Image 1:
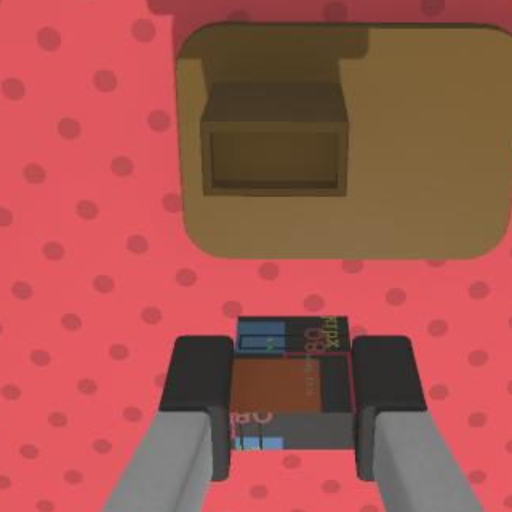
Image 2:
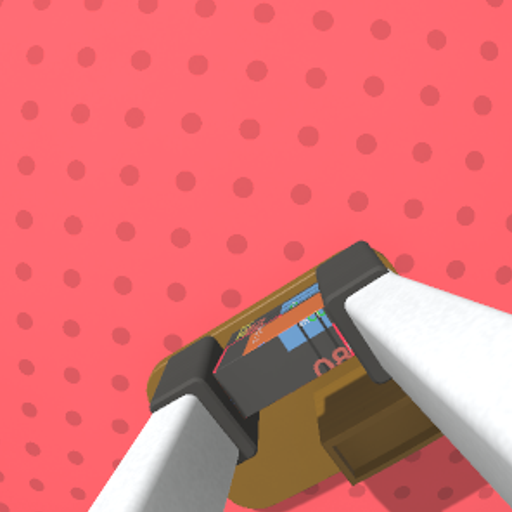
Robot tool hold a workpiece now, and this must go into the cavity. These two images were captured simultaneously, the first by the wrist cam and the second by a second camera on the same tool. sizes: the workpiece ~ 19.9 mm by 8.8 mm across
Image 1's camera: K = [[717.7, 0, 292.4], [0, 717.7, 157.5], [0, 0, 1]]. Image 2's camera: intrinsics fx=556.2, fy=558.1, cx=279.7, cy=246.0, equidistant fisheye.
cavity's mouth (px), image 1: (274, 160)
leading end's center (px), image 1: (292, 333)
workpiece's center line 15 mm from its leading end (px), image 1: (292, 397)
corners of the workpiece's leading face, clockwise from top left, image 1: (237, 315), (347, 315), (345, 350), (239, 351)
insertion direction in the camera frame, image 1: [0.00, -0.38, 0.92]
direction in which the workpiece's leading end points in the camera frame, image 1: [0.00, -0.49, 0.87]
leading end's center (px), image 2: (289, 326)
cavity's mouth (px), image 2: (388, 439)
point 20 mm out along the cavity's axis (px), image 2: (408, 497)
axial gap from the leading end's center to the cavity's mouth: 1.8 mm
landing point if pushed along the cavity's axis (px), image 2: (289, 322)
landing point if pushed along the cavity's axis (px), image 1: (292, 327)

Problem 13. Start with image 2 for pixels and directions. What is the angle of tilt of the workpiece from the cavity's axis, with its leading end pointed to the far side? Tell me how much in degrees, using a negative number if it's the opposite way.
+7

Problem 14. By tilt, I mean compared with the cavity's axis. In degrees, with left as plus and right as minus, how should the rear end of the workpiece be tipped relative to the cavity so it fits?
-2°

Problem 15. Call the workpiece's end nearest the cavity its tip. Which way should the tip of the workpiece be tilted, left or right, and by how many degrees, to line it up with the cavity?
Left, 2 degrees

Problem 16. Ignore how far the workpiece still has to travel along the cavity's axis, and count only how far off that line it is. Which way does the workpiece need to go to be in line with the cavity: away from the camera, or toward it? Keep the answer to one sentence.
It needs to go away from the camera.

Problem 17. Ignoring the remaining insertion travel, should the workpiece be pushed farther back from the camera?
Yes.

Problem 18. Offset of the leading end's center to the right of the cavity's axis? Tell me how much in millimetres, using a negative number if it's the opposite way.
-13.3

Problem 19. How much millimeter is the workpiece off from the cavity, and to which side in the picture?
13.3 mm to the left
